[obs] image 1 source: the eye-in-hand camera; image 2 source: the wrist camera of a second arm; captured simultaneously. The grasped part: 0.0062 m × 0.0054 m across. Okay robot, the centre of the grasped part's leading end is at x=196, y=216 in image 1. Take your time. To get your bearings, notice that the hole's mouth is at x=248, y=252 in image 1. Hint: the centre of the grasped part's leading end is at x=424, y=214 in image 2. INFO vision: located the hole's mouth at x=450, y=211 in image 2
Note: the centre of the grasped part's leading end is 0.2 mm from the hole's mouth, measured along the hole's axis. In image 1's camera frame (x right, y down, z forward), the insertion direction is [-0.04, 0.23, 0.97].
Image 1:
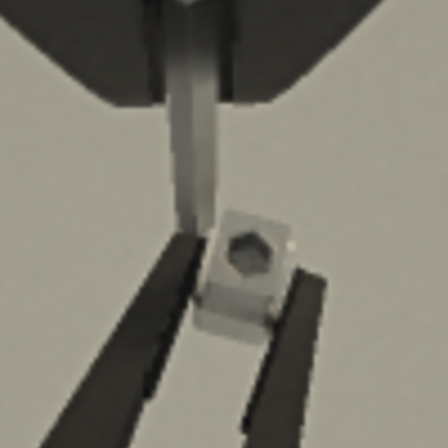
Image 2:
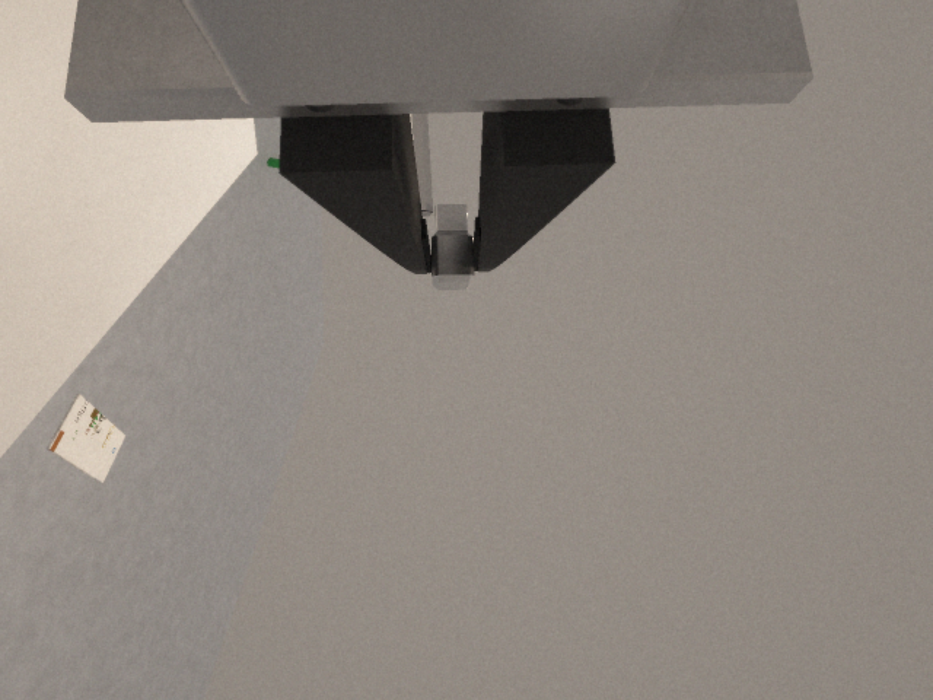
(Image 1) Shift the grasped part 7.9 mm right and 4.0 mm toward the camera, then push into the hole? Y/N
No. Turn the grasped part 17° clockwise, as seen from its tail end. Then make that move, and push it straight in.
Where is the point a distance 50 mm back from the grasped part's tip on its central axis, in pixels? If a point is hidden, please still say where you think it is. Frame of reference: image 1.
x=191, y=69
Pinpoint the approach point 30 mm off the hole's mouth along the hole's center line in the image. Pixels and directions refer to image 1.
x=264, y=175
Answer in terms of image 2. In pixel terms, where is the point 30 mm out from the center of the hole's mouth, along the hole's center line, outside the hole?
x=447, y=120
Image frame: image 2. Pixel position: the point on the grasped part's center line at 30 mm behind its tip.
x=418, y=123
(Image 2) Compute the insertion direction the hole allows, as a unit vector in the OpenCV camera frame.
[0.03, 0.99, -0.10]
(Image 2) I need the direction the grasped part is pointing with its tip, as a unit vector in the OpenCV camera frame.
[0.06, 1.00, -0.07]
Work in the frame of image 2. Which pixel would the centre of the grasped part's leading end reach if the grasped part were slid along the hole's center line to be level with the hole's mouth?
x=424, y=214
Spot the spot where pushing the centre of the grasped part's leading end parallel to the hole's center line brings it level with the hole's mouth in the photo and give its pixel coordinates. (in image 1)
x=196, y=217
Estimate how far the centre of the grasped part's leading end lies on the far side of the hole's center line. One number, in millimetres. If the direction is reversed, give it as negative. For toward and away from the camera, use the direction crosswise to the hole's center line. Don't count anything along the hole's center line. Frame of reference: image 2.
+2.6
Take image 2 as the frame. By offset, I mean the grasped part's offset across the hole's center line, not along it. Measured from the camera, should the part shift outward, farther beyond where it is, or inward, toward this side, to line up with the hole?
Inward
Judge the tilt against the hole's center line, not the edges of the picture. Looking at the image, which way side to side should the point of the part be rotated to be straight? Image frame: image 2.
Left
